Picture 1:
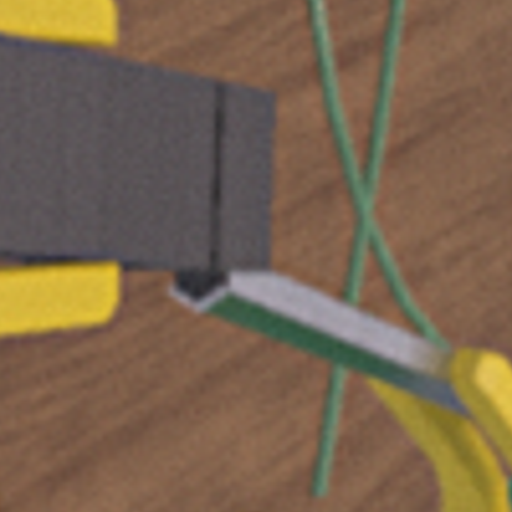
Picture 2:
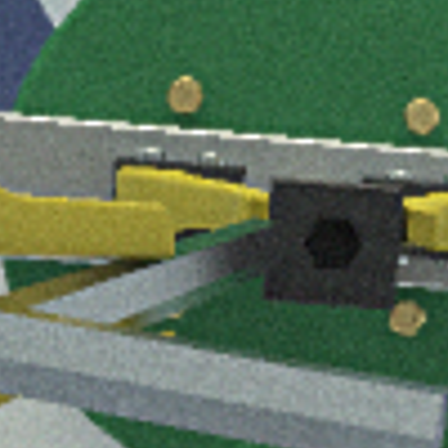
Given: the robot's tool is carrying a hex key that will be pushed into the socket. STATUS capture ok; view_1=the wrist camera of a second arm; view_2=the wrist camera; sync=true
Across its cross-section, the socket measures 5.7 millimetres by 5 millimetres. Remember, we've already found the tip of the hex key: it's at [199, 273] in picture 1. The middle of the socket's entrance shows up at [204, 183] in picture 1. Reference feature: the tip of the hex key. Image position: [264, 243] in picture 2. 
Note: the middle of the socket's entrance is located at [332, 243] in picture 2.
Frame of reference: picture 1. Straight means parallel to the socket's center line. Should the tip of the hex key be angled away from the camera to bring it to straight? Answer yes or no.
yes

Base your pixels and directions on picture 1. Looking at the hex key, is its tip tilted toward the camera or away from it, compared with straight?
toward

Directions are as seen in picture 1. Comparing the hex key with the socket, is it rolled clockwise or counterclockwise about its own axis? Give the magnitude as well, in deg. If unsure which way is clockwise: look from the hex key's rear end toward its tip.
5° clockwise

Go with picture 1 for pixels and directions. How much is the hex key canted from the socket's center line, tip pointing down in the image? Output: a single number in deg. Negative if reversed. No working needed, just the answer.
-10
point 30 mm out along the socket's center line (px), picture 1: [398, 211]
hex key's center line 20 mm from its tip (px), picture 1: [318, 324]
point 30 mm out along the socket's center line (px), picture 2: [329, 253]
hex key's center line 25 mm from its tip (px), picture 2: [202, 266]
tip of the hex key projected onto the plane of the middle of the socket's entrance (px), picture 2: [265, 243]
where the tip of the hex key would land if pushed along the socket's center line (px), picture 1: [195, 273]
